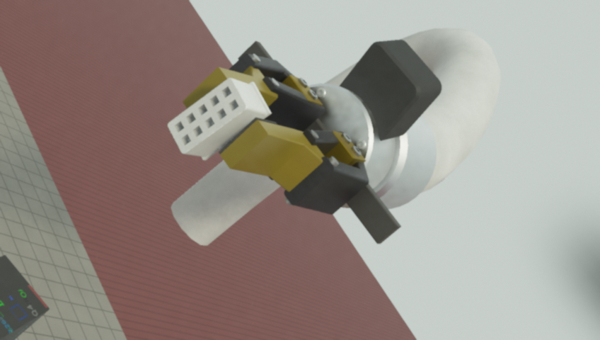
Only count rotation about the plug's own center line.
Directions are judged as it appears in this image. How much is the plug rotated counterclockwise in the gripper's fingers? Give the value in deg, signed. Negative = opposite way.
-8
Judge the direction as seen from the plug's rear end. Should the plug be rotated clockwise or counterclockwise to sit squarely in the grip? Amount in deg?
8 degrees clockwise
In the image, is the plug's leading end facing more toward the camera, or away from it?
toward
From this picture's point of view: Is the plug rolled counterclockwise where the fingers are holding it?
no
